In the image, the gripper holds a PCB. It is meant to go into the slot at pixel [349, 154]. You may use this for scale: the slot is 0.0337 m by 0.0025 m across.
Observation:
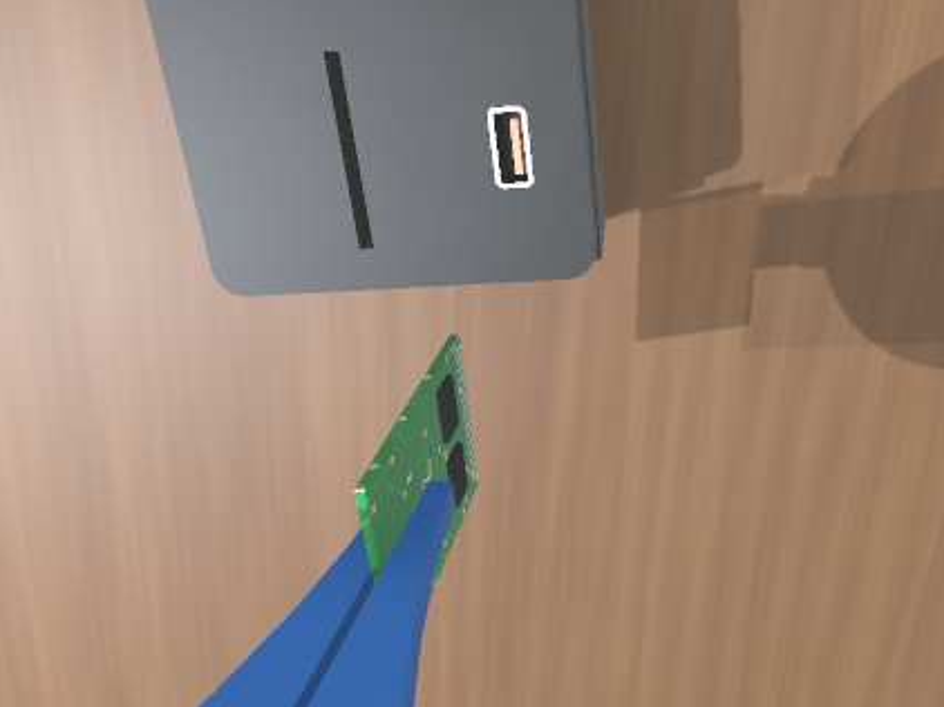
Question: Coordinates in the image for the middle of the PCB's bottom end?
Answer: [465, 410]

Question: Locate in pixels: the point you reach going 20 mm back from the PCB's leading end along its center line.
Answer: [436, 469]

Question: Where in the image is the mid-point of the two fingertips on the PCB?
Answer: [426, 489]

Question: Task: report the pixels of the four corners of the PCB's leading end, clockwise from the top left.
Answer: [450, 333], [459, 333], [479, 481], [471, 481]

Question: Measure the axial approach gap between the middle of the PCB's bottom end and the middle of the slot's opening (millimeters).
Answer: 3 mm

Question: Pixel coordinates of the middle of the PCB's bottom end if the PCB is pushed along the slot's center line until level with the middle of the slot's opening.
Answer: [468, 404]

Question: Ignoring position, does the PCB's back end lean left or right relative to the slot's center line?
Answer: Left

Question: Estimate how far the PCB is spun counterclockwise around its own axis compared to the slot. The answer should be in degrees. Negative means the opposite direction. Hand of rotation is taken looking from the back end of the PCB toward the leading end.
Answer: -2

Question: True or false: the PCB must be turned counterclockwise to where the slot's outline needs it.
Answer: True

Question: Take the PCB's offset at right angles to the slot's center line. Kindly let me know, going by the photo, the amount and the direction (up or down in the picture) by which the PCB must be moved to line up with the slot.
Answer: Up, 48 mm

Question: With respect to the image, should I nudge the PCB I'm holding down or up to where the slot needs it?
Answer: up

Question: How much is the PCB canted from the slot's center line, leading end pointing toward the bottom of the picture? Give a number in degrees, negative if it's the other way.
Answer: -6

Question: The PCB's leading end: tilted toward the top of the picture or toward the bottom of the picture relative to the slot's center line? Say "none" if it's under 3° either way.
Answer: Up
